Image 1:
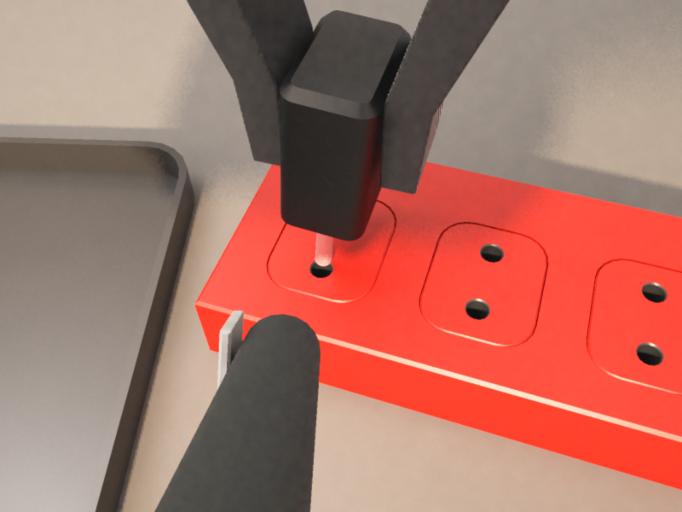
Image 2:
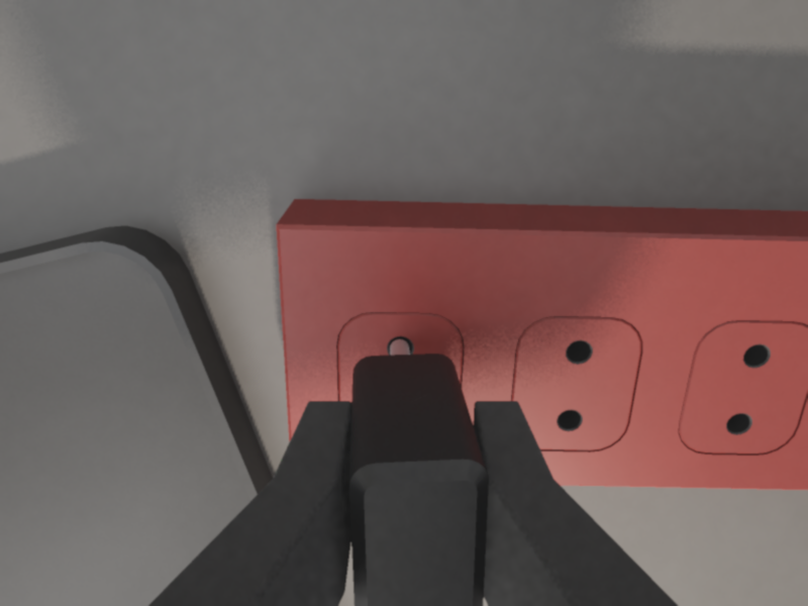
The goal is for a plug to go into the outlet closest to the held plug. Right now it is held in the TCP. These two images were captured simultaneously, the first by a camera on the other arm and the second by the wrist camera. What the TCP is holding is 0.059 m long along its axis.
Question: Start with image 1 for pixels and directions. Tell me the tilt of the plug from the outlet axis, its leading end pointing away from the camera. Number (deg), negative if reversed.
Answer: -1
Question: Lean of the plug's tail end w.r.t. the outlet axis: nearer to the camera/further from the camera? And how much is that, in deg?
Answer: further, 1°
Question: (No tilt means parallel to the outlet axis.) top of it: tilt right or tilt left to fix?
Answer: left
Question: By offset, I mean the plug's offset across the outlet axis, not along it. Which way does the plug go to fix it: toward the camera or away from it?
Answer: Toward the camera, 1.0 mm.
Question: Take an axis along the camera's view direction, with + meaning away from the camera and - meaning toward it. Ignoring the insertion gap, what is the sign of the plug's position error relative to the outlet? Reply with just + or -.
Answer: +
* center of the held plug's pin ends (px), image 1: (334, 235)
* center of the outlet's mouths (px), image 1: (332, 242)
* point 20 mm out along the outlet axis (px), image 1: (330, 192)
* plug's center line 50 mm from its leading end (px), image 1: (346, 87)
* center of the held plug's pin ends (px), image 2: (399, 383)
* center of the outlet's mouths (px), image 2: (399, 383)
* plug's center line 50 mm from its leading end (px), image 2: (416, 524)
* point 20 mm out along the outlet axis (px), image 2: (397, 430)
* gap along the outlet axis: 1.8 mm
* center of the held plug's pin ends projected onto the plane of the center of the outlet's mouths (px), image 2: (399, 379)
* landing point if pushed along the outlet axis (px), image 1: (334, 239)
